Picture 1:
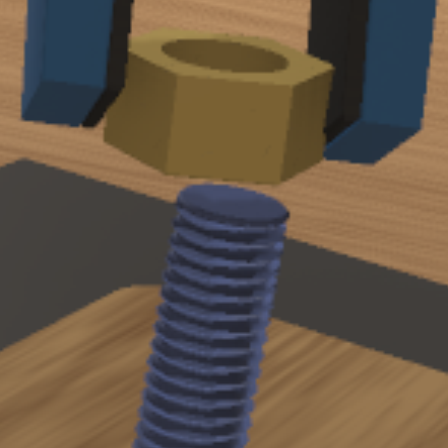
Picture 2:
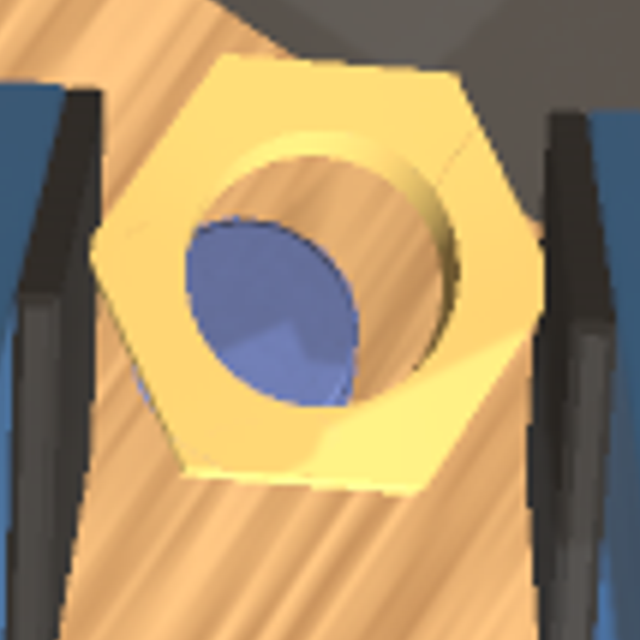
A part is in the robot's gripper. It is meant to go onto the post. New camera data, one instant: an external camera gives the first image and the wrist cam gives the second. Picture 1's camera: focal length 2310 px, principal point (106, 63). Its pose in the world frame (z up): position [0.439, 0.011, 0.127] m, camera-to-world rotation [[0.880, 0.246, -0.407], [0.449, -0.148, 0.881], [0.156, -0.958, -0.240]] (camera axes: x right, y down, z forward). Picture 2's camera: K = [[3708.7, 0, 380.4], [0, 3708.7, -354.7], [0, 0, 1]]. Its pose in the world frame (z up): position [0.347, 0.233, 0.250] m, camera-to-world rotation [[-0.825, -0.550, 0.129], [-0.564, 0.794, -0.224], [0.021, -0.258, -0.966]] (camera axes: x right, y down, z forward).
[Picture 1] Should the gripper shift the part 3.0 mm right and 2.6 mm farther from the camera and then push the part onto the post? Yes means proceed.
No. Swing the part's back end 2.4° right, pivoting on its leading end. Then make that move, and guide it straight on.

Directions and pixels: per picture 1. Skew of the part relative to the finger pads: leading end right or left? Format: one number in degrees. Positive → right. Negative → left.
2.4
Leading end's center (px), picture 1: (212, 153)
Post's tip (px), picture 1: (233, 201)
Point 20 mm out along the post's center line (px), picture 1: (267, 12)
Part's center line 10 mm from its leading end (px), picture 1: (225, 57)
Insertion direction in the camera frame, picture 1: [-0.16, 0.96, 0.24]
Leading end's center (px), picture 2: (312, 286)
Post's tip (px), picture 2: (243, 333)
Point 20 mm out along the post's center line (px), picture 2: (236, 298)
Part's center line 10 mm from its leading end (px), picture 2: (322, 268)
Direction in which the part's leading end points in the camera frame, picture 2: [-0.06, 0.25, 0.97]
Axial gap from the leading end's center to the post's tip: 5.3 mm
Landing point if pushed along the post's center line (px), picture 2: (312, 295)
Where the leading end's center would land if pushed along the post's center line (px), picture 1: (203, 203)
